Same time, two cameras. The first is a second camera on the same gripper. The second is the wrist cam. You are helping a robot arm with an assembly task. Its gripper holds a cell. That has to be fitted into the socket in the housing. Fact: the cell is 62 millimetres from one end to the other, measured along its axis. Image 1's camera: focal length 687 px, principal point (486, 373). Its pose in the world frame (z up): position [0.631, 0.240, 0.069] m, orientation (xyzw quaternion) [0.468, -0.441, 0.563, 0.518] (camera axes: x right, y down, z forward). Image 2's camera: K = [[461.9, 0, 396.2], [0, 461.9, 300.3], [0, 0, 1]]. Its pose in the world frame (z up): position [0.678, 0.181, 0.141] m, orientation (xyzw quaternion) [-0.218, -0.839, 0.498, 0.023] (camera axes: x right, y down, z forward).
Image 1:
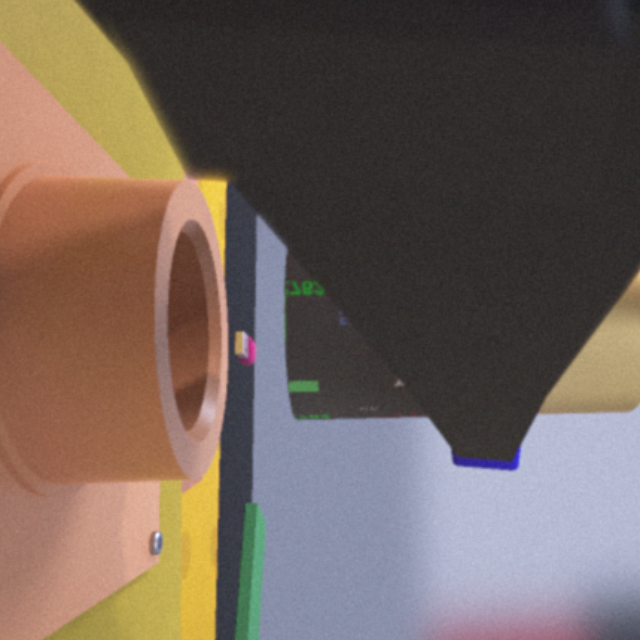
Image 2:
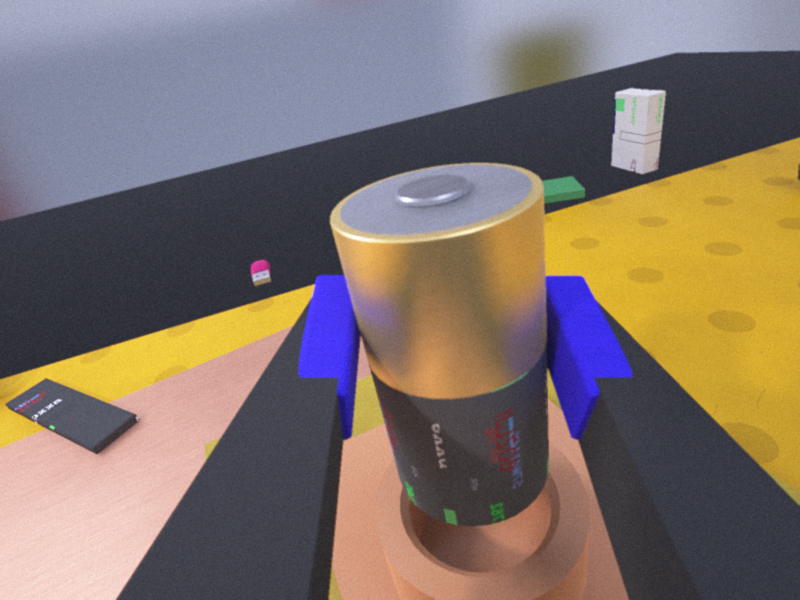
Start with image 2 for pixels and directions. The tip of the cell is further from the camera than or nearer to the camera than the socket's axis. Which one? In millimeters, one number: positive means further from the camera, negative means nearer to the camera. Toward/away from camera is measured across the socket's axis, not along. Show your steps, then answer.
Image 2: tip at (471, 458), socket at (477, 496)
Image 1: tip at (293, 325), socket at (198, 332)
Let g be the gap along the axis, d the offset away from image 2's camera, and s the offset to the right in image 2
s ≈ -0.1 mm
In image 2 it looks 7.9 mm out along the axis: 0.58 g + 0.81 d = 7.9
In image 1 it looks 15.4 mm out along the axis: 0.98 g + 0.19 d - 0.12 s = 15.4
Solving: g = 16.0 mm, d = -1.7 mm
Answer: -1.7
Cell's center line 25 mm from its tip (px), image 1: (436, 325)
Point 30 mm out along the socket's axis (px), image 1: (374, 331)
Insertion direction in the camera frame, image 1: [-0.98, 0.01, -0.17]
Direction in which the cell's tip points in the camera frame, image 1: [-0.98, 0.01, -0.17]
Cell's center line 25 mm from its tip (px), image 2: (458, 371)
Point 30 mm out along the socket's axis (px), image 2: (463, 406)
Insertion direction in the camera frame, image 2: [0.18, 0.85, 0.50]
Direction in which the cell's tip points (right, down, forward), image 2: [0.18, 0.85, 0.50]
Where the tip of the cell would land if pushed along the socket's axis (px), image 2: (477, 503)
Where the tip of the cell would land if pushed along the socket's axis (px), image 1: (196, 325)
